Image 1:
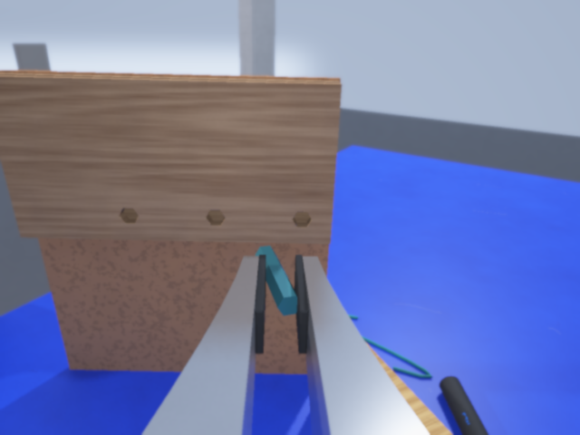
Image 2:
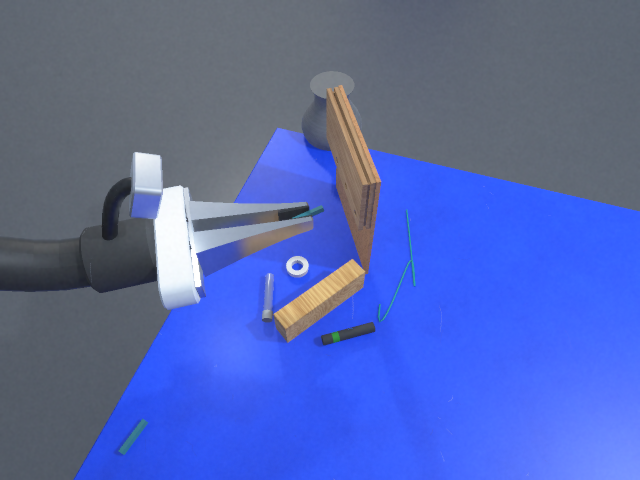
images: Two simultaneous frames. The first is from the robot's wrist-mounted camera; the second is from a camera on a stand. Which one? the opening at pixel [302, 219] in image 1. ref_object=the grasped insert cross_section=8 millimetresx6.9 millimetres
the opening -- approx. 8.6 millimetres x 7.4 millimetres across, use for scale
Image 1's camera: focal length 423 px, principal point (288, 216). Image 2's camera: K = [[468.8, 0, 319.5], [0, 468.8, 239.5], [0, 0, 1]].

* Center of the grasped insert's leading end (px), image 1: (265, 254)
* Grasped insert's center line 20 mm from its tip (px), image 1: (278, 281)
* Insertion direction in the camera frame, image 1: [0.00, -0.40, 0.92]
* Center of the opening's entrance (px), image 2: (355, 213)
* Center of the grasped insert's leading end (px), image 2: (322, 208)
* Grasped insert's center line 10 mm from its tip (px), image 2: (314, 212)
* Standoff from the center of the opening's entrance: 31.7 mm
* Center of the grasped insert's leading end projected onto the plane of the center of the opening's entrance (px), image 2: (351, 203)
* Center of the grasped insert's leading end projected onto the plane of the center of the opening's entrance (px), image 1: (268, 220)
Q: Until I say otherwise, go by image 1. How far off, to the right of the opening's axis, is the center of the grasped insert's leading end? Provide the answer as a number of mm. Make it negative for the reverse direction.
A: -15.1
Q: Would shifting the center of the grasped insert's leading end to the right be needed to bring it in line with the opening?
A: Yes
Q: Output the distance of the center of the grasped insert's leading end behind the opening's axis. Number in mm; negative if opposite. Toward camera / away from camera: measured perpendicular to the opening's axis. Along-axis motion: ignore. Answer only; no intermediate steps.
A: +0.7
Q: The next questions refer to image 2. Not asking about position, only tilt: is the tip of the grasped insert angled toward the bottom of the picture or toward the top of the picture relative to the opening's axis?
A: Up
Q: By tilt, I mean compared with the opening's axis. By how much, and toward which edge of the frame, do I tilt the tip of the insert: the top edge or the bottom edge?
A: 13° toward the bottom edge
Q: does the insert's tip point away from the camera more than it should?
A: yes
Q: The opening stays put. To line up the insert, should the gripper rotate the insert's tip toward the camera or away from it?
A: Rotate the tip 10° toward the camera.
